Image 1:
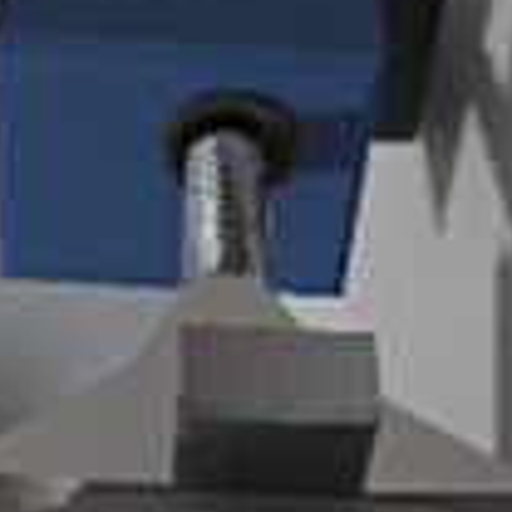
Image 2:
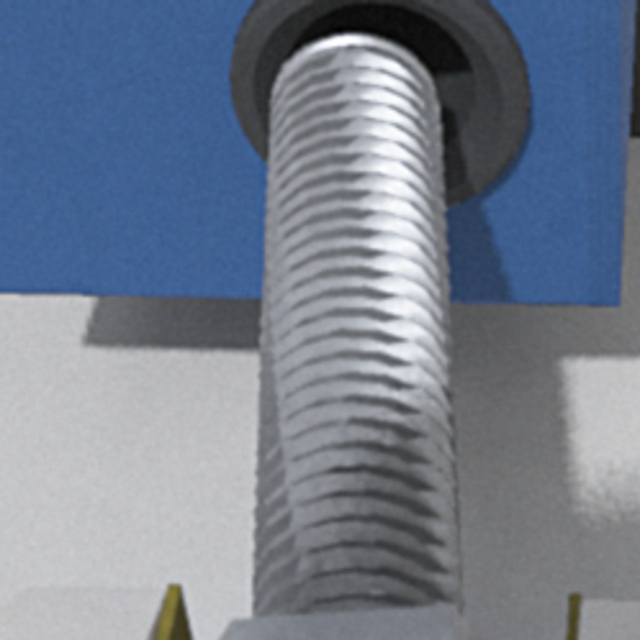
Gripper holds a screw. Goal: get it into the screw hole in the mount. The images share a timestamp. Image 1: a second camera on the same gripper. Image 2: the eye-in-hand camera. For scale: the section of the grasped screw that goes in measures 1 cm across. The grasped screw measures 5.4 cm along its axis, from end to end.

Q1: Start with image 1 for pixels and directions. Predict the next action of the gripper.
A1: Swing the screw's tail end 6.8° away from the viewer, pivoting on its tip. Shift the screw 1.2 mm toward the viewer. Then slide it straight in.
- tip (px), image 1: (226, 163)
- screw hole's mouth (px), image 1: (229, 152)
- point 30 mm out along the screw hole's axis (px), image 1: (228, 324)
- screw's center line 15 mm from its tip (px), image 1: (226, 232)
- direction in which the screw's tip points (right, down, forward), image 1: [-0.04, -0.52, 0.86]
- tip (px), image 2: (355, 102)
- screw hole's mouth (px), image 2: (378, 101)
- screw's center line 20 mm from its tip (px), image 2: (356, 325)
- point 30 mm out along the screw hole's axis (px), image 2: (312, 456)
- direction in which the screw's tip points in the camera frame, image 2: [-0.08, -0.75, 0.66]
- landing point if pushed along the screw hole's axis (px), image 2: (356, 95)
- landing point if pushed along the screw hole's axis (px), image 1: (226, 160)
